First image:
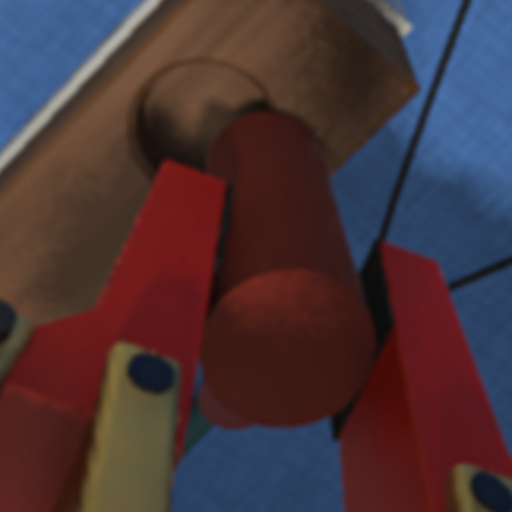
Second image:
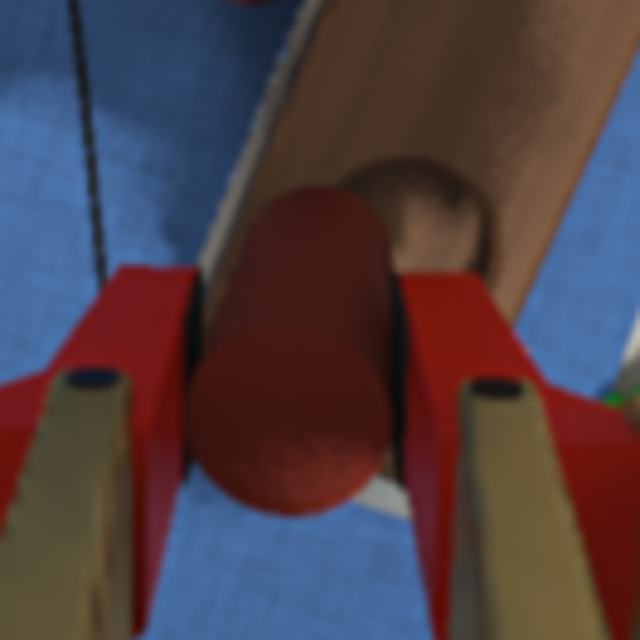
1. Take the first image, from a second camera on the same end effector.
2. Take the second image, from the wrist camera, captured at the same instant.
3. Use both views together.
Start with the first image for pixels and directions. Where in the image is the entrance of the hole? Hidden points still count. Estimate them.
(203, 131)
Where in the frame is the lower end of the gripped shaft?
(264, 167)
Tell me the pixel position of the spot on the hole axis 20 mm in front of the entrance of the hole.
(190, 182)
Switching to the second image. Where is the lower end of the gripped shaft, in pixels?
(318, 258)
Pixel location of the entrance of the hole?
(403, 253)
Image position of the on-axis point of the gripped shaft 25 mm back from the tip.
(306, 320)
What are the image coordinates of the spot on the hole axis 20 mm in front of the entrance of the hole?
(414, 289)
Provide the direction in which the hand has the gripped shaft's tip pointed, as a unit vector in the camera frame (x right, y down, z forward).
[0.09, -0.24, 0.97]
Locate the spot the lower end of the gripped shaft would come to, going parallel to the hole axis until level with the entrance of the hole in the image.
(317, 250)
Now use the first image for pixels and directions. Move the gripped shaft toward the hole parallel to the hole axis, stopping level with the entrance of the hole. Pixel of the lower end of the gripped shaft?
(265, 156)
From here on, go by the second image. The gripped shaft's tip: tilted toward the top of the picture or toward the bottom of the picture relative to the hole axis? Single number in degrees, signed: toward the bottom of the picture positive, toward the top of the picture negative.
-4
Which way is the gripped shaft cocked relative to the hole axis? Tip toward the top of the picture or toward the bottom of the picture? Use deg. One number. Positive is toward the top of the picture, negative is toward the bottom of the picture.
4
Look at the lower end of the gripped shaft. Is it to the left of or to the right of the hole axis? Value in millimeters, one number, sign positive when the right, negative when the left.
-12.6
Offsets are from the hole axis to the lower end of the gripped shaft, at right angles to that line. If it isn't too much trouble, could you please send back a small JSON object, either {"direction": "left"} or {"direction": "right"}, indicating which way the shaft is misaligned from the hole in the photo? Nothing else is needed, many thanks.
{"direction": "left"}
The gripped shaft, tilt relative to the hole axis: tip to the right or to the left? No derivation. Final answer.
Right
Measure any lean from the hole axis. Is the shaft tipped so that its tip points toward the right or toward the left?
Its tip points toward the right.
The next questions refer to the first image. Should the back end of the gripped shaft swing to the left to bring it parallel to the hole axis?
Yes
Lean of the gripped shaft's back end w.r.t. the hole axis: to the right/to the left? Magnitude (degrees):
Right, 5 degrees
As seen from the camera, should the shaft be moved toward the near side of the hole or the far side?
near
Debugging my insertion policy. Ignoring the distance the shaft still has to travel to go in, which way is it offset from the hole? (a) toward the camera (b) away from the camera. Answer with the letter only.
b
